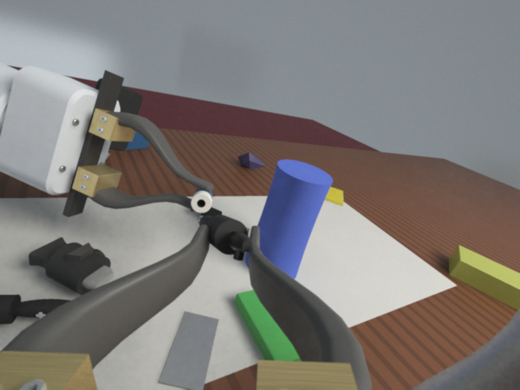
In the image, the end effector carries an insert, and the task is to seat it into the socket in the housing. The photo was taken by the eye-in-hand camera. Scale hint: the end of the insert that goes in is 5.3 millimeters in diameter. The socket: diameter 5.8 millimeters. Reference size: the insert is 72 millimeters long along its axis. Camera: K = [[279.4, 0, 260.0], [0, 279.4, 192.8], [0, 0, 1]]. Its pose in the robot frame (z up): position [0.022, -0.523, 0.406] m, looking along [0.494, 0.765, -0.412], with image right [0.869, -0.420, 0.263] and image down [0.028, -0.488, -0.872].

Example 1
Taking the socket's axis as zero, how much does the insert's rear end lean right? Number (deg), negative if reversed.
+15

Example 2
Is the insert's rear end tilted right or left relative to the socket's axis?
Right

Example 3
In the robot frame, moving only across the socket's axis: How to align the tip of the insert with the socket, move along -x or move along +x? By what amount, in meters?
-x, 0.0018 m

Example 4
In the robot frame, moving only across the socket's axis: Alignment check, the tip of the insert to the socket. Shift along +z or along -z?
+z

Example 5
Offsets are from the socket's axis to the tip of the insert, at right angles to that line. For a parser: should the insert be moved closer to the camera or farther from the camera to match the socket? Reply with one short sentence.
It should be moved closer to the camera.

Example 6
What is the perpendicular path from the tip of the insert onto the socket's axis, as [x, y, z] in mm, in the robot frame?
[-1.8, 1.8, 4.2]

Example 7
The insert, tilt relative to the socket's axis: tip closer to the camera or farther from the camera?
Farther

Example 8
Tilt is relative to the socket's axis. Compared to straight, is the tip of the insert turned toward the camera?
No

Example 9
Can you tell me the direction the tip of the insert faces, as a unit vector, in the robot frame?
[0.07, 0.90, -0.44]

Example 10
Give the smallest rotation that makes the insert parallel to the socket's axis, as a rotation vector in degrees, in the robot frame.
[11, -8, -15]

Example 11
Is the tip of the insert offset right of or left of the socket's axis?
Right

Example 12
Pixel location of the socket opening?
[201, 203]

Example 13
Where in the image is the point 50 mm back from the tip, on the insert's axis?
[228, 235]

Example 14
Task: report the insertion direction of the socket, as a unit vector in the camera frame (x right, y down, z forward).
[-0.14, -0.23, 0.96]

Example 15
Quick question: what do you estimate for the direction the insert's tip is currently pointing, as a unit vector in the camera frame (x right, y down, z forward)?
[-0.43, -0.05, 0.90]

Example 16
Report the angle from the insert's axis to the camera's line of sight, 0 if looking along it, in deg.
16°

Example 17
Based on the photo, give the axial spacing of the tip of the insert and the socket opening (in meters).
0.0211 m

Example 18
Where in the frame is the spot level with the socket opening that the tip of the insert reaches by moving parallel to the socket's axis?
[203, 210]
